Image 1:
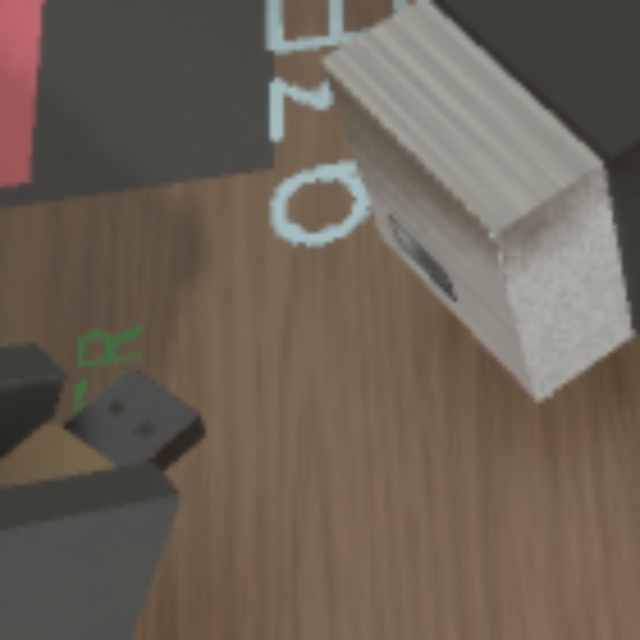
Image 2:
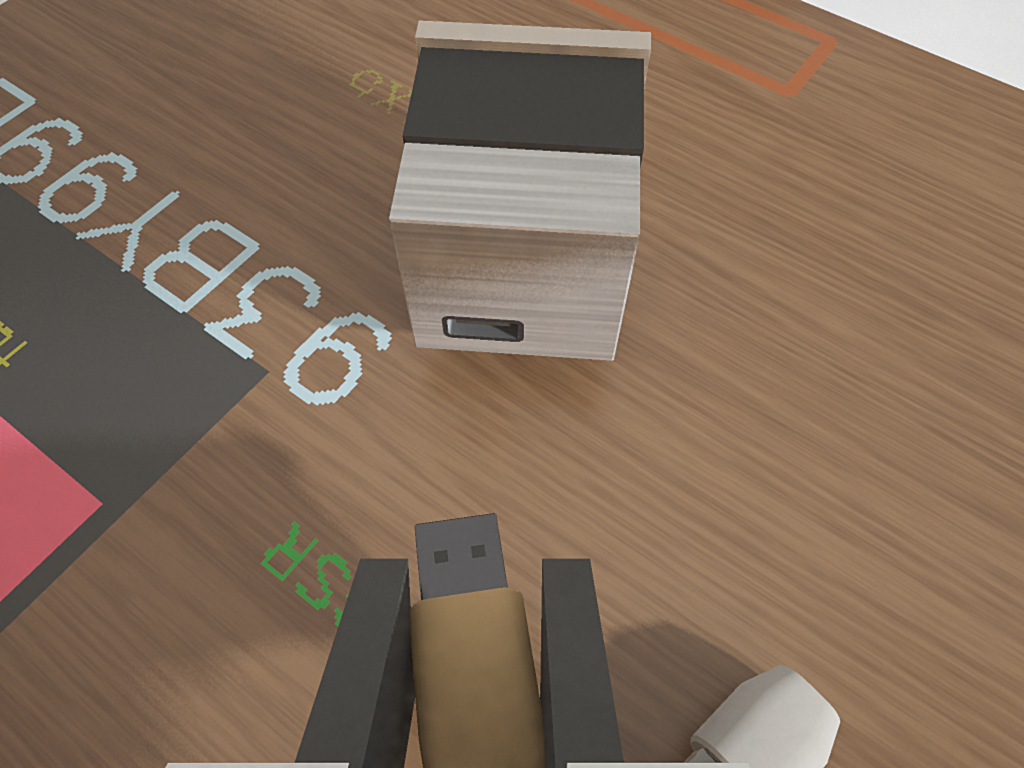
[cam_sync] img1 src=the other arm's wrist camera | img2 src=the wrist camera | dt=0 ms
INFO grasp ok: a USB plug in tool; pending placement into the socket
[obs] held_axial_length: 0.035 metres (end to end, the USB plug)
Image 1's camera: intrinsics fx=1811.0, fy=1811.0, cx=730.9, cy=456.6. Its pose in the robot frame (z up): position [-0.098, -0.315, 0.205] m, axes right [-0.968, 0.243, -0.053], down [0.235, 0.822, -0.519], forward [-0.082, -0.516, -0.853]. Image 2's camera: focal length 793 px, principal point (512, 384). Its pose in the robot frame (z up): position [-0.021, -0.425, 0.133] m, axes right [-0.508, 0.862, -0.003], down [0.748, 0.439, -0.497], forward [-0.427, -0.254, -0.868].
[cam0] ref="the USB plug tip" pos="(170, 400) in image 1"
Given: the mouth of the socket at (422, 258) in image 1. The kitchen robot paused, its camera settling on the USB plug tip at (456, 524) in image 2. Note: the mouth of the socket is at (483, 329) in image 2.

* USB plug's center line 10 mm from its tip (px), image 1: (109, 452)
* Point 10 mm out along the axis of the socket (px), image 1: (359, 299)
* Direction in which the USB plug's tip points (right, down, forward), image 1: [0.60, -0.64, 0.48]
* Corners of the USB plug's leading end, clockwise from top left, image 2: (413, 523), (496, 511), (496, 525), (417, 536)
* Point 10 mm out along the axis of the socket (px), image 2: (477, 378)
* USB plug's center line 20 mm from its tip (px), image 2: (473, 660)
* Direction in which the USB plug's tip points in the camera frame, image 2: [-0.15, -0.80, 0.58]
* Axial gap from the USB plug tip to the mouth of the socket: 37 mm
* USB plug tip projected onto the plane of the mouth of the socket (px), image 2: (481, 316)
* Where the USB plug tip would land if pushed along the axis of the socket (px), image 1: (416, 240)
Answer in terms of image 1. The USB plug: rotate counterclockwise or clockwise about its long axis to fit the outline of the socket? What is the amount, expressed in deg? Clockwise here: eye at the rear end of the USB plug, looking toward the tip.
0 degrees
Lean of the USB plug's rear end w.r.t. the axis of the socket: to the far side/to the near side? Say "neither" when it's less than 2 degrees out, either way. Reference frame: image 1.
Near side
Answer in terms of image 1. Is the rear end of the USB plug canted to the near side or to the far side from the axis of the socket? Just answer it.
Near side
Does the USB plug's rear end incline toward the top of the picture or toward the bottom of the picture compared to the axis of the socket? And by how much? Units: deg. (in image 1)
7 degrees down
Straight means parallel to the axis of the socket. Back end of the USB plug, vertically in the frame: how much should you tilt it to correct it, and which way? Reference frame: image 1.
7°, up
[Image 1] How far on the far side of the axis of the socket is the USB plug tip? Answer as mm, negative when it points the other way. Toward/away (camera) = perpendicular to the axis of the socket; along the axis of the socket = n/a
-3
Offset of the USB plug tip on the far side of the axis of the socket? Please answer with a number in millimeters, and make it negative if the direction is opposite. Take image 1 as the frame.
-3
